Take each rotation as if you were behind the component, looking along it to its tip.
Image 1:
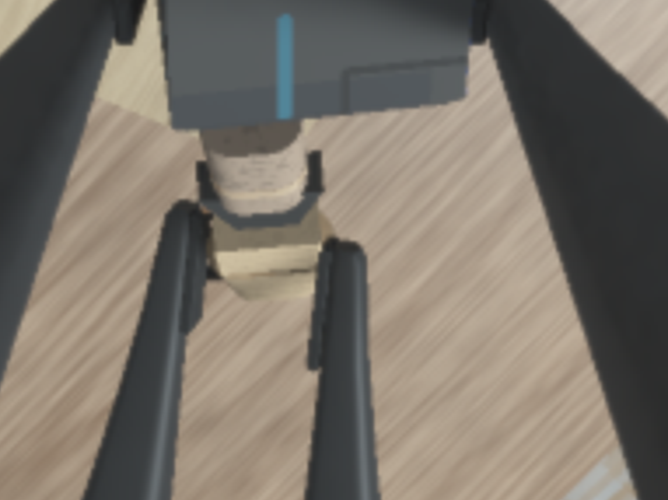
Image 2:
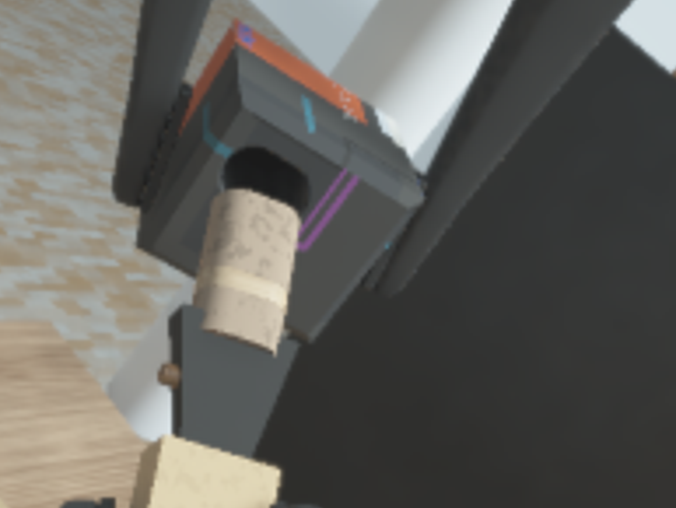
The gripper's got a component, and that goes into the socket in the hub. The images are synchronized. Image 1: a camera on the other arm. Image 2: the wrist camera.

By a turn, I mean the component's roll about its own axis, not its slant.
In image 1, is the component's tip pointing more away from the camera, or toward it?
toward
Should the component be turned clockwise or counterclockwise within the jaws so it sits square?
counterclockwise
